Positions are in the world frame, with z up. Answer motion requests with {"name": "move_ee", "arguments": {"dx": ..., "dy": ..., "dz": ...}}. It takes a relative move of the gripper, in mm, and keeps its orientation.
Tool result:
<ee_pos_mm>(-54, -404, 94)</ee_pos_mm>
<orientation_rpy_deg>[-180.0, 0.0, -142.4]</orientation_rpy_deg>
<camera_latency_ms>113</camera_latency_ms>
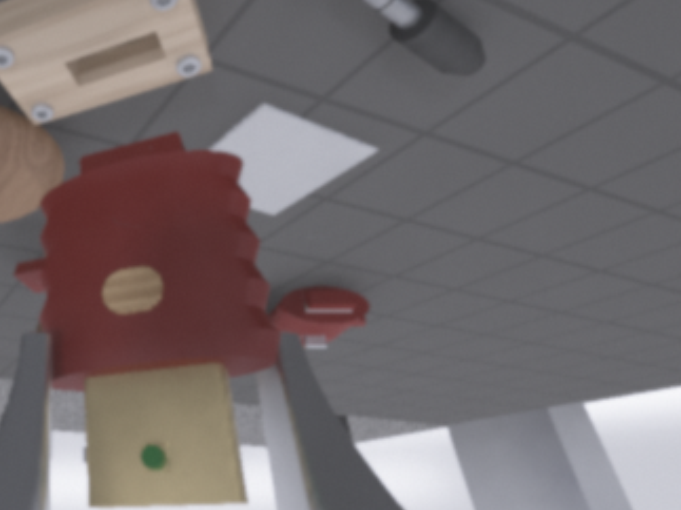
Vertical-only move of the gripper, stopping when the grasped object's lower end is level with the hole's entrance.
{"name": "move_ee", "arguments": {"dx": 0, "dy": 0, "dz": -32}}
